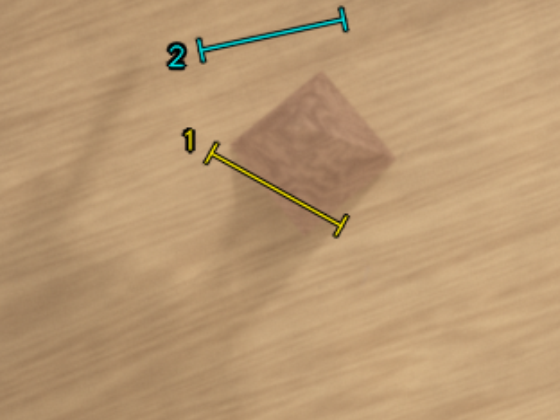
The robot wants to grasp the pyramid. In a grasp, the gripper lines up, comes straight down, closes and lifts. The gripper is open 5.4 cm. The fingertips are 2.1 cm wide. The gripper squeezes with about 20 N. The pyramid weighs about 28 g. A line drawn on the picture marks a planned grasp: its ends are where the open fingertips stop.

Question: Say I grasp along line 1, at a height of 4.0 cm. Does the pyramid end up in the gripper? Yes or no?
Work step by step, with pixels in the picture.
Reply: Open fingertips: (211, 153) and (341, 225)
Way in: clear.
Between the pads: nothing. They close 0.1 cm to the side of it.
Answer: No
